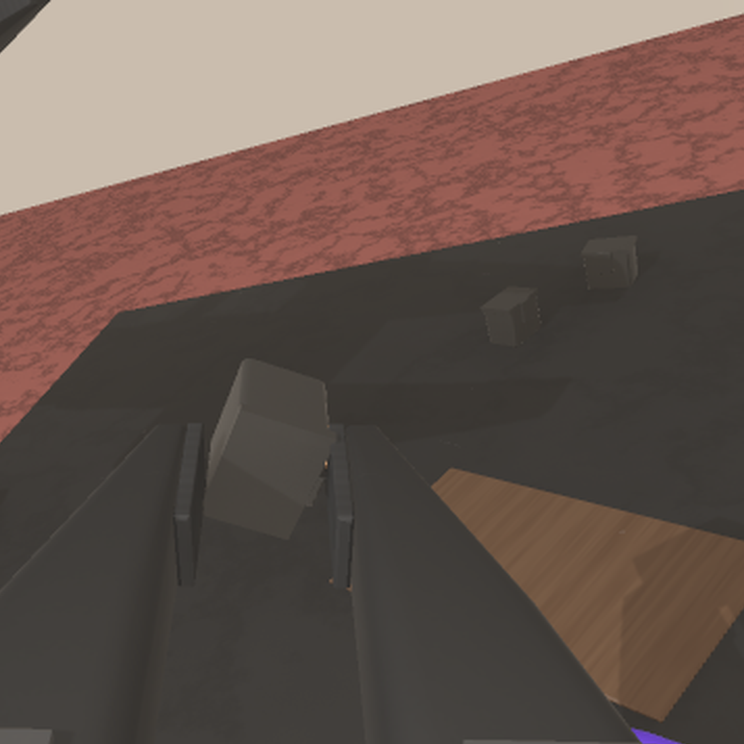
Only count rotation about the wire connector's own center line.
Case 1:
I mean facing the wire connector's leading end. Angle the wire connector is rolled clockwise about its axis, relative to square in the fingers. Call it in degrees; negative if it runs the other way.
-20.0
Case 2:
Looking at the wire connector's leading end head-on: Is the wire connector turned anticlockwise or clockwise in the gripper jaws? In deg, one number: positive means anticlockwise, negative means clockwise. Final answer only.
20.0
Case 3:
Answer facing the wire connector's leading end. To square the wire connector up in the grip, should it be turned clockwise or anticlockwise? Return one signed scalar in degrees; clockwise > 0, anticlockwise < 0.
20.0
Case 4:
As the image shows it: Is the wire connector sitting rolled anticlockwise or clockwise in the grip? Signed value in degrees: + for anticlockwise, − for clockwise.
-20.0
